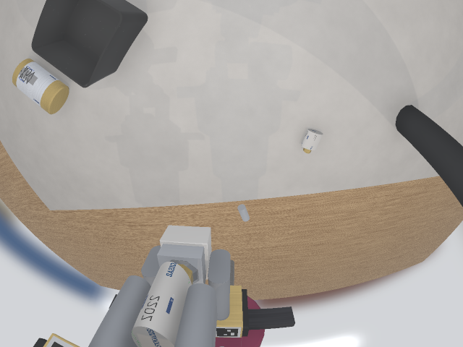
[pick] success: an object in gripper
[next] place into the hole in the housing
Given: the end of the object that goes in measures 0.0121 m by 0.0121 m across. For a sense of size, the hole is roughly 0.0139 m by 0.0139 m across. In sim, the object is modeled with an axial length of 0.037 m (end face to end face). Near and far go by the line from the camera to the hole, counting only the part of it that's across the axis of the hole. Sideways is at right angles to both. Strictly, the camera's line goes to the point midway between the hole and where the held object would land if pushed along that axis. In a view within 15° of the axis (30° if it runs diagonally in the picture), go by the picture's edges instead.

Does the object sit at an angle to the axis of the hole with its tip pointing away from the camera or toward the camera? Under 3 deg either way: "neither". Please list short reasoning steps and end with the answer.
If it were straight, the object would be seen about 45° from end-on
It's seen about 45° from end-on
Its rear end leans 45 - 45 = 0°
Answer: neither
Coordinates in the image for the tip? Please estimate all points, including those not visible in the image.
(179, 273)
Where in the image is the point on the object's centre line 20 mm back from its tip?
(168, 308)
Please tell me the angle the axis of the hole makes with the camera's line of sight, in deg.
45
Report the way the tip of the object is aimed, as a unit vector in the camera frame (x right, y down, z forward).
[0.00, -0.27, 0.96]
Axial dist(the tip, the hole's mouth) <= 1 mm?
Yes
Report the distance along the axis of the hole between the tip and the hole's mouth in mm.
0.2 mm
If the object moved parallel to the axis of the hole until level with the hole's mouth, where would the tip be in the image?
(179, 273)
